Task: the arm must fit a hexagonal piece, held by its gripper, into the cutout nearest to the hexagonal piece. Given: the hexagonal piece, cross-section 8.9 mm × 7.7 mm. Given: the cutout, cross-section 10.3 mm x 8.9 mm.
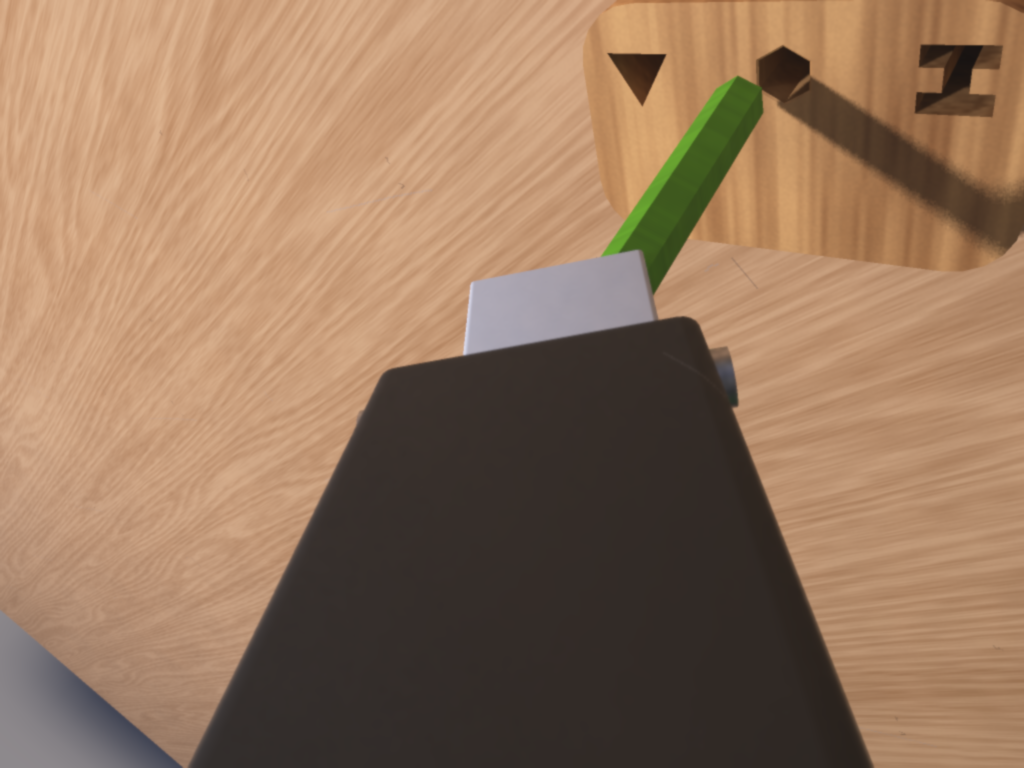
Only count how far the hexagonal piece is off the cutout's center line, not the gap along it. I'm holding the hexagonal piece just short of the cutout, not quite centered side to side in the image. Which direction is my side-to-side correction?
Rightward.

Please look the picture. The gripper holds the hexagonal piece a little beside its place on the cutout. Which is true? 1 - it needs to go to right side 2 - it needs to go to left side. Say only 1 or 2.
1

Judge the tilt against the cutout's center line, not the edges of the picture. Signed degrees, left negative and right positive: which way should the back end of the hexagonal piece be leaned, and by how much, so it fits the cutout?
-3°

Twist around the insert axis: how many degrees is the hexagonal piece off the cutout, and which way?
2°, counterclockwise

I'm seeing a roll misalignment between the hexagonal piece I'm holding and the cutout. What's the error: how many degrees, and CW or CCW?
2° CCW

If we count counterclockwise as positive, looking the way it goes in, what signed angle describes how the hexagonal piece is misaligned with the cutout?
2°
